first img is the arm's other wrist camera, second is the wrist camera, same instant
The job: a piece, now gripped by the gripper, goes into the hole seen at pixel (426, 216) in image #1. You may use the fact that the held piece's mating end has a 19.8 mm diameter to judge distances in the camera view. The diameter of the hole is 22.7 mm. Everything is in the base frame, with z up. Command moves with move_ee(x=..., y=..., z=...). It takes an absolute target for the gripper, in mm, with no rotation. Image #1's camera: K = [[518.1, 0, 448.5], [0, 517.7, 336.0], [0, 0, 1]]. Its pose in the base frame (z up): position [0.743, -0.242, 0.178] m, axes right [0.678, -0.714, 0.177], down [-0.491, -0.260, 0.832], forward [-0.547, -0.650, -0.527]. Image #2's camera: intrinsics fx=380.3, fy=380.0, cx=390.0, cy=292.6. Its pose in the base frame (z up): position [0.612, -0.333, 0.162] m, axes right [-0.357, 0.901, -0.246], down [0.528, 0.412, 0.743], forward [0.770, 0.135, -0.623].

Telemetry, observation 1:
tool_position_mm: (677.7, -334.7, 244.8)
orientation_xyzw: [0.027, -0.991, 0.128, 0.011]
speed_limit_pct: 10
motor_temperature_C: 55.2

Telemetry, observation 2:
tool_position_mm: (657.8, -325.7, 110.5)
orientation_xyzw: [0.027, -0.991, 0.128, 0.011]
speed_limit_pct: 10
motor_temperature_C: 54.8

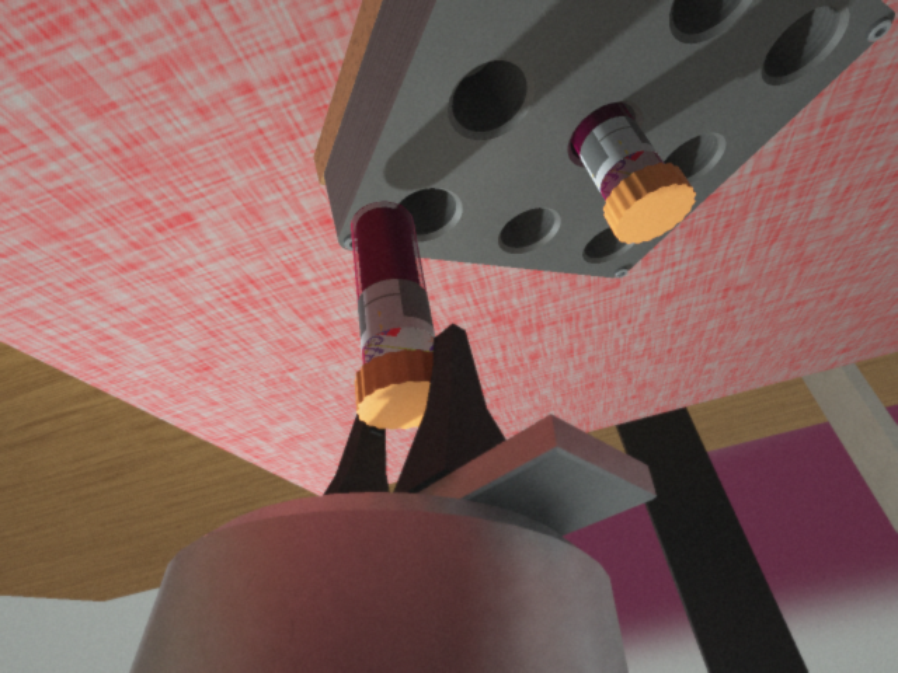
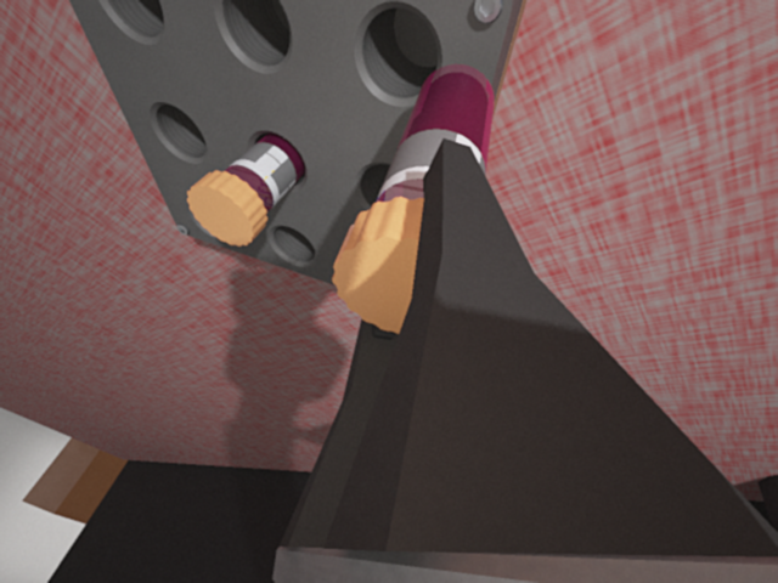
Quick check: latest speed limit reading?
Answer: 10%
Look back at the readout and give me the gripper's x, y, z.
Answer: (657.8, -325.7, 110.5)
